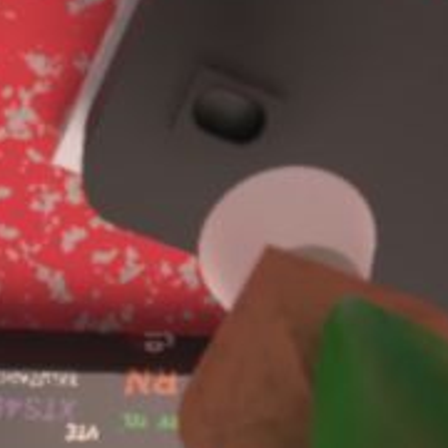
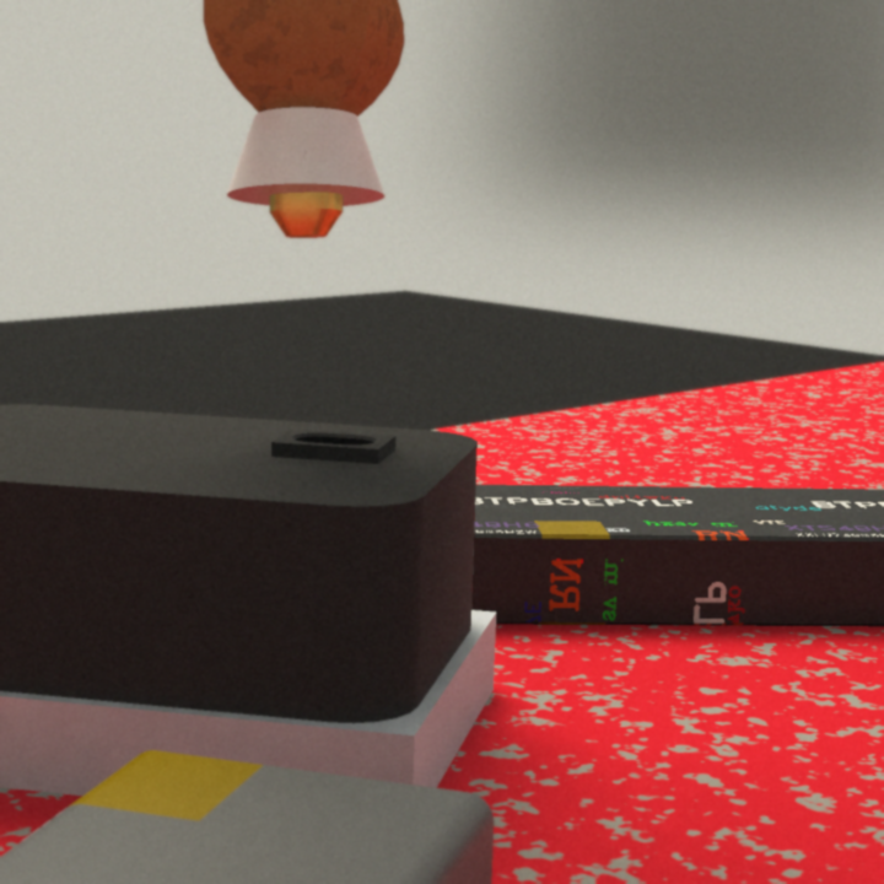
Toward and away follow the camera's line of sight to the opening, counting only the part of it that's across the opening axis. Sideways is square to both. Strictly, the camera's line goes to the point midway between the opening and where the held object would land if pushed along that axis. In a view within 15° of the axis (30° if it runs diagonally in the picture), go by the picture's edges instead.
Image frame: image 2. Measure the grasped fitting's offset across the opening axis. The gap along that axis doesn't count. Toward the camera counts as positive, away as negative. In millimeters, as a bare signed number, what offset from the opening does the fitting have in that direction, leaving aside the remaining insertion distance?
-6.2
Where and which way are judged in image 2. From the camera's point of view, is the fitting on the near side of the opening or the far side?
The far side.
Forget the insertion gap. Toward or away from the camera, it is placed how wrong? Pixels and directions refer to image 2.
Too far away from the camera
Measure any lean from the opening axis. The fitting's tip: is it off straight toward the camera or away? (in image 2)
Toward, by 12°.
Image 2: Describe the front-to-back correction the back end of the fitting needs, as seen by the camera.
Leaning toward the camera
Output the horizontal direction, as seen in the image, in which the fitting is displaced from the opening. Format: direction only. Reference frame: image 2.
left
